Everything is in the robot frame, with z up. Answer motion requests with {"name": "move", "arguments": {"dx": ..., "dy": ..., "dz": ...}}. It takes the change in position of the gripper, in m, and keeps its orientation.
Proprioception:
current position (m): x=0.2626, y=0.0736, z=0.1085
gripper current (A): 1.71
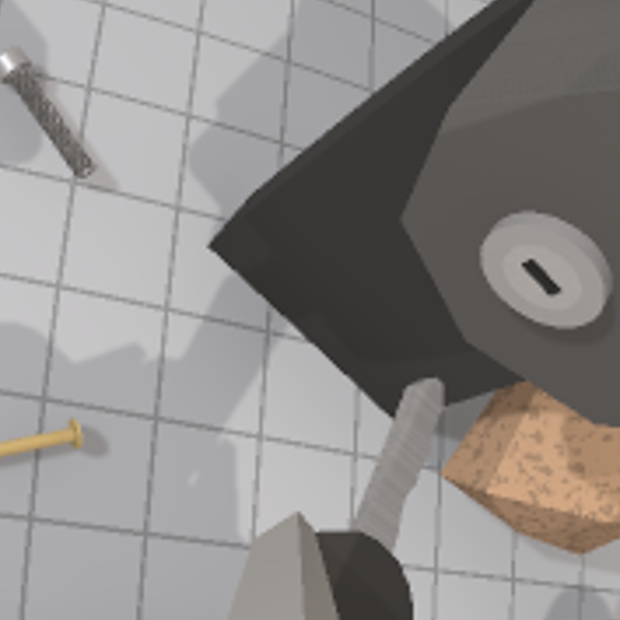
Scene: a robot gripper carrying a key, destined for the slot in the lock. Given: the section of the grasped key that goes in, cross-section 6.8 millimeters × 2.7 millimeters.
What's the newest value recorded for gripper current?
1.71 A
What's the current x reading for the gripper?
0.2626
